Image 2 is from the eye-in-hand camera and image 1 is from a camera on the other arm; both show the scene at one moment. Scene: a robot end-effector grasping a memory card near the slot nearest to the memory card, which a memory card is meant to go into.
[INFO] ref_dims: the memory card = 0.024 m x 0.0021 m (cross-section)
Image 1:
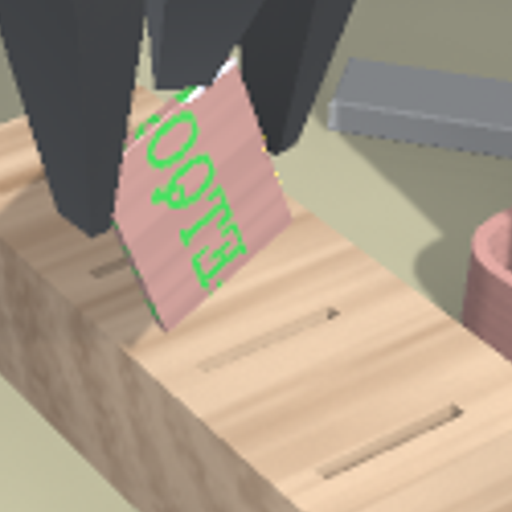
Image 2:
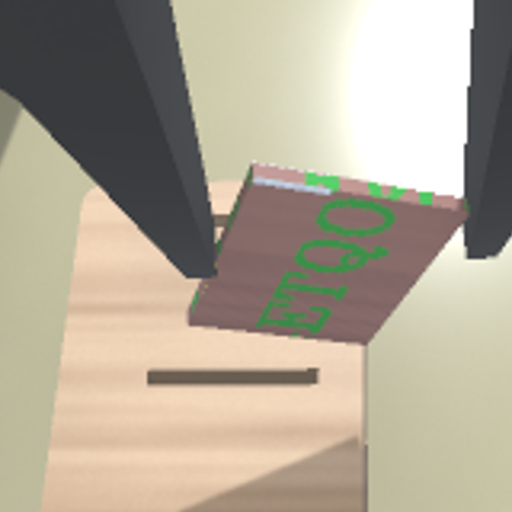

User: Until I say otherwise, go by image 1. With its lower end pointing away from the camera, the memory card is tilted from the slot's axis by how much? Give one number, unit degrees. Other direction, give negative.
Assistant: +14

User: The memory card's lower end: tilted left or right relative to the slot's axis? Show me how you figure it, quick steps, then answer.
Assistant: Lower end at [226, 274]
30 mm back along its center line: [165, 125]
If it were straight, that would be at [236, 86]
The difference has a component of 67.9 px left
At about 7.87 px/mm, that's 67.9 / 7.87 = 8.6 mm
Its tail end leans asin(8.6 / 30) = 17° that way, so its lower end points right
So: Right

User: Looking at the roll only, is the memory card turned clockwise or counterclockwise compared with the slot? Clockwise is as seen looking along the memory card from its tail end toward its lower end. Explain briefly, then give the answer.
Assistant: Across its lower end, its midline runs from [162, 331] to [288, 219]
Matched to the slot, that would run from [159, 328] to [292, 222]
So it's rolled about 4° counterclockwise
So: Counterclockwise

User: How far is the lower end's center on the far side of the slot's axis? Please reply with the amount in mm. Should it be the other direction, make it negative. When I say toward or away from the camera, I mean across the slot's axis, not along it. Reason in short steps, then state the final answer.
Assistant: Image 1: lower end at [226, 274], slot at [268, 339]
Image 2: lower end at [279, 329], slot at [232, 377]
Let g be the gap along the axis, d the offset away from image 1's camera, and s the offset to the right in image 1
s ≈ -6.4 mm
In image 1 it looks 8.4 mm out along the axis: 0.79 g + 0.62 d + 0.01 s = 8.4
In image 2 it looks 4.4 mm out along the axis: 0.47 g - 0.49 d + 0.74 s = 4.4
Solving: g = 14.5 mm, d = -4.8 mm
So: -4.8

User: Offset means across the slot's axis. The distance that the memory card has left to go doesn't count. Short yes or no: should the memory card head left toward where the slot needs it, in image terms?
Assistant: No

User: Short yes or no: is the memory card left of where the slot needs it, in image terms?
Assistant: Yes
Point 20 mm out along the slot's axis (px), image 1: [276, 224]
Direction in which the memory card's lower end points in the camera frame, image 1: [0.33, 0.59, 0.73]
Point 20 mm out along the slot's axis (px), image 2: [212, 304]
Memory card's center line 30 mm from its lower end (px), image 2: [358, 198]
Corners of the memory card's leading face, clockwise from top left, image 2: [187, 311], [365, 332], [366, 346], [187, 326]
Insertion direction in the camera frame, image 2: [0.03, 0.42, 0.91]
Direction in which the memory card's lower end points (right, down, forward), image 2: [-0.34, 0.39, 0.86]
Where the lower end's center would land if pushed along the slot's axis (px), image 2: [288, 379]
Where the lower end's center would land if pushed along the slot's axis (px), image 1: [222, 356]
